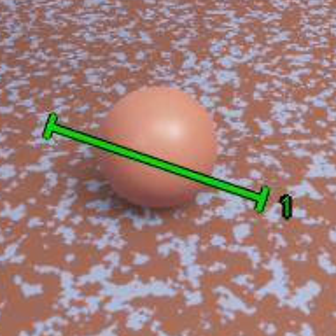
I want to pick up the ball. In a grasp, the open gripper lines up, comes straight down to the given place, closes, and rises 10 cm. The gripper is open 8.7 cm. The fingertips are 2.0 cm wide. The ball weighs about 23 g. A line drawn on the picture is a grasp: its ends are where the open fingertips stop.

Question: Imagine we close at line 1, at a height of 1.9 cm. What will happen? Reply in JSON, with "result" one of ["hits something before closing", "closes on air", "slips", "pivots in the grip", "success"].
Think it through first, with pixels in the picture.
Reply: Open fingertips: (50, 126) and (262, 199)
Way in: clear.
The fingers overlap it by 2.2 cm from their tips.
Width at the pads: 4.1 cm
Once gripped, the pads press on it head-on.
Weight: about 23 g
Center of mass: (158, 146), 0.7 cm horizontally from the middle of where it's gripped
The pads can hold that.
Answer: {"result": "success"}
